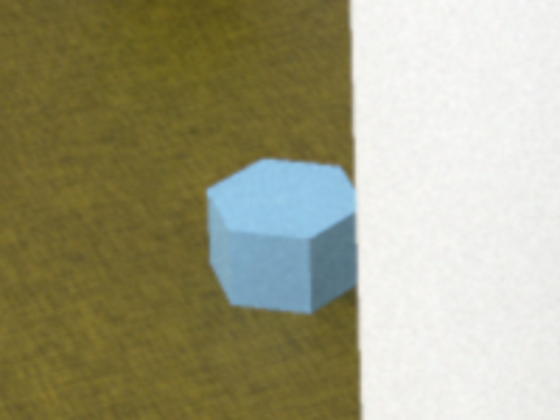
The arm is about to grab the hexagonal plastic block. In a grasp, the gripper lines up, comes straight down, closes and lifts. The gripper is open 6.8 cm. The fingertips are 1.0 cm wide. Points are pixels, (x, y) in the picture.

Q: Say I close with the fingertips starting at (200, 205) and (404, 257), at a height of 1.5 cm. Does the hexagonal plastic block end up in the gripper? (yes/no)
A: yes
